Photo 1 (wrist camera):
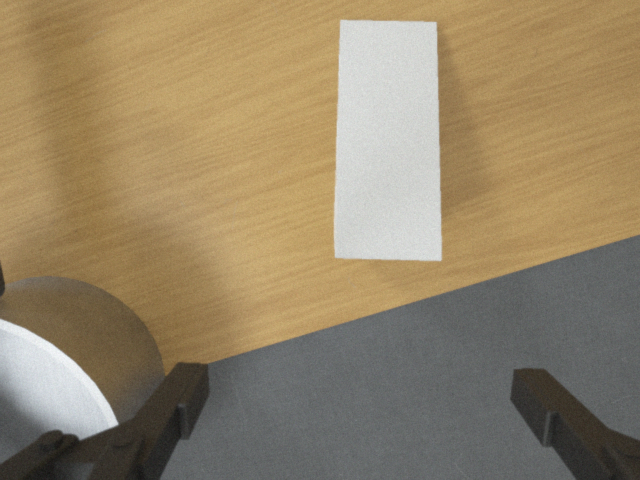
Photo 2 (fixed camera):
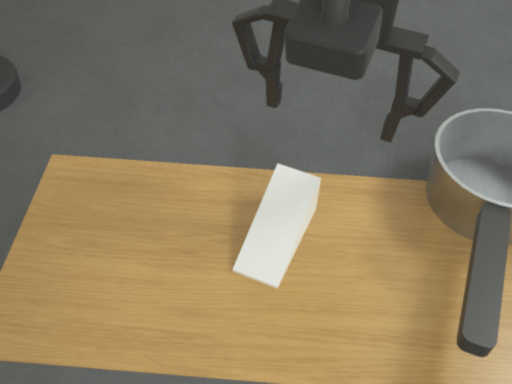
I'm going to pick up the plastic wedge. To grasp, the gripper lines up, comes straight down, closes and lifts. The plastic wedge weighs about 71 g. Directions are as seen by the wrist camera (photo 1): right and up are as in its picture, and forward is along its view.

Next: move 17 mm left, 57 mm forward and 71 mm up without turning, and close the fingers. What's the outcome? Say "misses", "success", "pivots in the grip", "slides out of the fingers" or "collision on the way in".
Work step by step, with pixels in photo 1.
Open fingertips: (203, 167) and (410, 169)
Their height above the table: 12 mm
Way in: a finger hits the plastic wedge at (425, 185).
Answer: collision on the way in

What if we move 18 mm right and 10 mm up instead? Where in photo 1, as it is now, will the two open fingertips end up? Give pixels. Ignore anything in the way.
(272, 344) and (575, 349)

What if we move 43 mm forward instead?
(237, 343) and (461, 346)
